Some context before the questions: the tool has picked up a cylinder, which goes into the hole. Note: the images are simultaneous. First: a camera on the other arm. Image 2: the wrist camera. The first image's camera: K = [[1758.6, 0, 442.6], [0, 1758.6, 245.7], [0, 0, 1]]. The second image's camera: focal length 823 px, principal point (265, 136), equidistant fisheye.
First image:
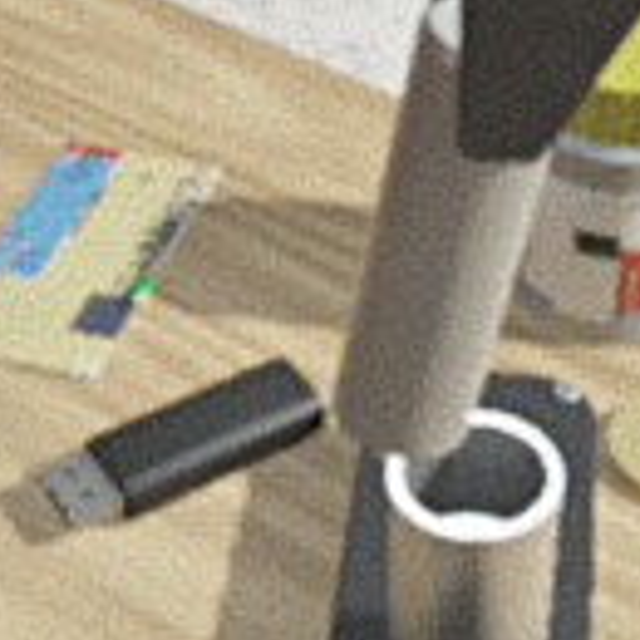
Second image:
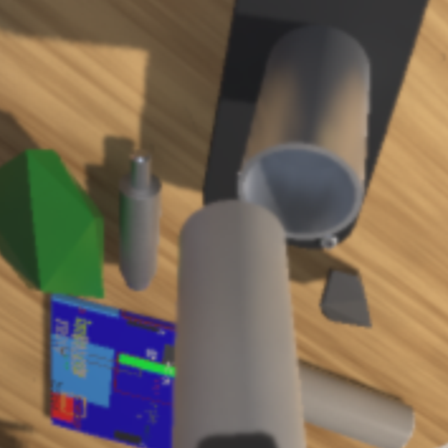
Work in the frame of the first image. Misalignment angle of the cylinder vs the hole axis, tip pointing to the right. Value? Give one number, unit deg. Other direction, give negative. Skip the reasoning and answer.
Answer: -10
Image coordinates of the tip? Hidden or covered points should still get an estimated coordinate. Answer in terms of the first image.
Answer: (397, 417)
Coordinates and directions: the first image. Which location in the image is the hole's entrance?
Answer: (475, 473)
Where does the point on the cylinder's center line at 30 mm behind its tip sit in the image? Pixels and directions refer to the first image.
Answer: (447, 228)
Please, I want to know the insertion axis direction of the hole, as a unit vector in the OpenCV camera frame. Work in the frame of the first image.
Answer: [-0.03, 0.78, 0.62]
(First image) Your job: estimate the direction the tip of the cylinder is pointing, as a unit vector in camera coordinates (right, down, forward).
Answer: [-0.21, 0.79, 0.58]
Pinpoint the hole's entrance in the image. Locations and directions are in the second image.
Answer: (299, 193)
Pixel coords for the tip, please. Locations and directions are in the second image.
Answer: (231, 235)
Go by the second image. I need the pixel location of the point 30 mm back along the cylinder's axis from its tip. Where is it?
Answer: (236, 376)
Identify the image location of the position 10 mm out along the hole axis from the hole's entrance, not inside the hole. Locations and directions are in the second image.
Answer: (293, 232)
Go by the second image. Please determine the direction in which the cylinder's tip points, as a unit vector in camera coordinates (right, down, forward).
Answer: [-0.05, -0.58, 0.81]
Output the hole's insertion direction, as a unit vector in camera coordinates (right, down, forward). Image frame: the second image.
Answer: [0.13, -0.59, 0.79]
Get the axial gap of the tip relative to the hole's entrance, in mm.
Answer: 11 mm
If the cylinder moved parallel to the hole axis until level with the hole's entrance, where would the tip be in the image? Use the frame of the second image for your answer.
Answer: (242, 191)
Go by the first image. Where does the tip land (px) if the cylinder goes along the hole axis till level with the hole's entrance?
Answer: (396, 481)
